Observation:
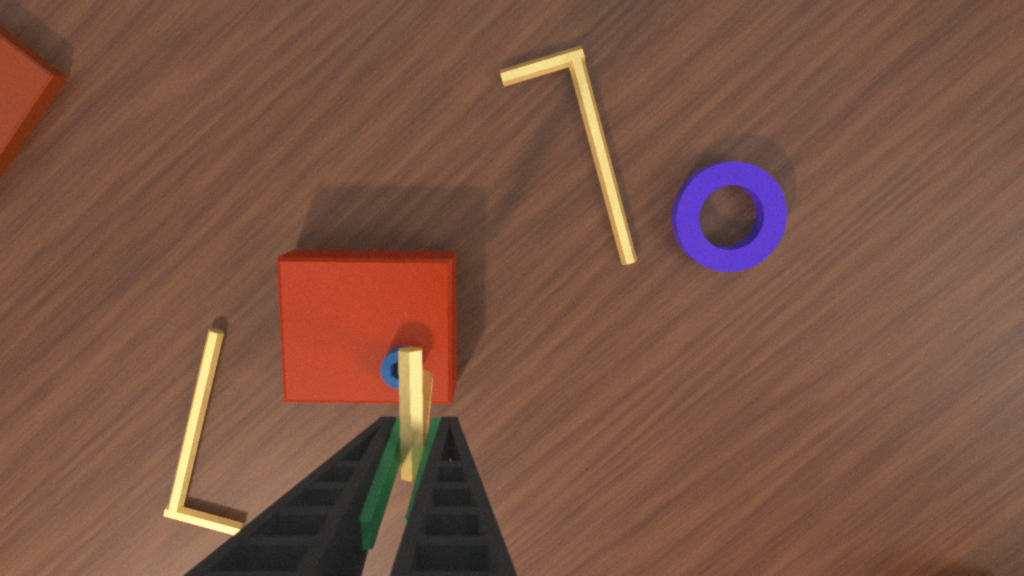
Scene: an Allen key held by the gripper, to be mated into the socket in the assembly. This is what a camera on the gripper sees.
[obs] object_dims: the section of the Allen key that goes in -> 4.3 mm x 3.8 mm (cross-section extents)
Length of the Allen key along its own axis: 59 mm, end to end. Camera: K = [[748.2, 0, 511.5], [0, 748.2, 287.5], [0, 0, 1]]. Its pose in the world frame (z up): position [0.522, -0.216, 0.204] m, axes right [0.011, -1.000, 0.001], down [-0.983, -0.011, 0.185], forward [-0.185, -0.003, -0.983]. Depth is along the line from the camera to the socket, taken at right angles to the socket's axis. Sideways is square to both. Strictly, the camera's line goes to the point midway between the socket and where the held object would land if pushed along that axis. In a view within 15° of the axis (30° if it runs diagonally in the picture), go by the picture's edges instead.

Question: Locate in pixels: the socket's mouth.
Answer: (399, 370)
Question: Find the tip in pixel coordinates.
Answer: (425, 377)
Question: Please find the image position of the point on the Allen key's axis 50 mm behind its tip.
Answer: (414, 450)
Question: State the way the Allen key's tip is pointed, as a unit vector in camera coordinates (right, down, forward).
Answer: [-0.08, -0.14, 0.99]
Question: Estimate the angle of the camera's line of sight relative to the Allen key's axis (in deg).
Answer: 15 degrees
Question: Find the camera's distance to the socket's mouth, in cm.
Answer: 19.1 cm
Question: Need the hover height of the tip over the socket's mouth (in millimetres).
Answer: 6 mm
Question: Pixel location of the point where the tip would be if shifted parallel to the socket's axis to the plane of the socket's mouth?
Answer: (427, 370)
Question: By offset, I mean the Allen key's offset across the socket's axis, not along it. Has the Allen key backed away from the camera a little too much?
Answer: No
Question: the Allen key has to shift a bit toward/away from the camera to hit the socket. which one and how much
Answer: away, 3 mm
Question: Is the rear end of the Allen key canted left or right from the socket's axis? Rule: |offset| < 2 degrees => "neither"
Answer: right
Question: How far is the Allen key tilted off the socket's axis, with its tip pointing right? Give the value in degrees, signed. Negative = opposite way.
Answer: -3
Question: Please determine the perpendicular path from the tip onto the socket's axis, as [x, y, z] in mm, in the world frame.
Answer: [-0.2, 7.0, 0.0]
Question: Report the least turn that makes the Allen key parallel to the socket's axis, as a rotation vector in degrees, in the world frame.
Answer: [-4, -3, 0]
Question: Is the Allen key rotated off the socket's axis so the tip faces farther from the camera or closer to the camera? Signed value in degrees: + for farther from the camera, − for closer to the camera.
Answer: 4
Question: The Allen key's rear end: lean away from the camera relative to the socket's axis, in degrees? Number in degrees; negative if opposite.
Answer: -4
